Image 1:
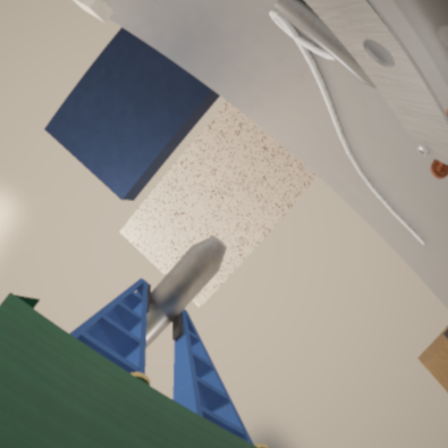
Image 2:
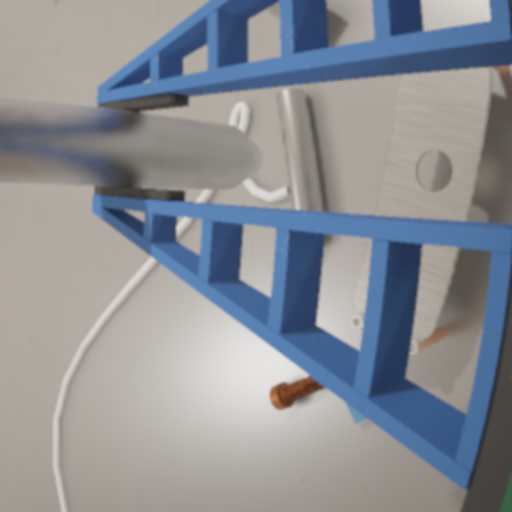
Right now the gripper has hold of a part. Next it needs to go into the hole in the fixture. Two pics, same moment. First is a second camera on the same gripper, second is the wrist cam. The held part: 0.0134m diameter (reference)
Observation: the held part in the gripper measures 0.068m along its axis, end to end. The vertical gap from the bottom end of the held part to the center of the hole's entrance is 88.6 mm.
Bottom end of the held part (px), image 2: (251,159)
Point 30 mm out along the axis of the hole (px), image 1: (329,113)
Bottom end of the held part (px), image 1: (220,241)
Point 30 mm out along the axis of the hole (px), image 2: (395,165)
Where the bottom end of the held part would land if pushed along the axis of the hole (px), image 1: (375,58)
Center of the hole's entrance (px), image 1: (378,53)
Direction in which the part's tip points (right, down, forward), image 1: [0.62, -0.74, -0.27]

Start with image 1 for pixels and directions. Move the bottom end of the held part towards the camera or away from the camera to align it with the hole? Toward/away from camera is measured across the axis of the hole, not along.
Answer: Towards

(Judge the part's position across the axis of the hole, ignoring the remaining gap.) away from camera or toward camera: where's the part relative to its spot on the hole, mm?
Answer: away from camera, 5 mm
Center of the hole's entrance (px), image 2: (433,170)
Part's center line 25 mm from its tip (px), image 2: (162,151)
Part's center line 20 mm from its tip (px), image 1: (184,282)
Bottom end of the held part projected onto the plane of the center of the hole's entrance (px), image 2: (420,176)

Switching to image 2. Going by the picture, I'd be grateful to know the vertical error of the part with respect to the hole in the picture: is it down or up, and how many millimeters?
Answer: Down, 2 mm

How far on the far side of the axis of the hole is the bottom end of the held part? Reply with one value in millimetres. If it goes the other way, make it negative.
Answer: 5

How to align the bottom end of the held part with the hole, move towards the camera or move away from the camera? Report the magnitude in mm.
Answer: 5 mm towards
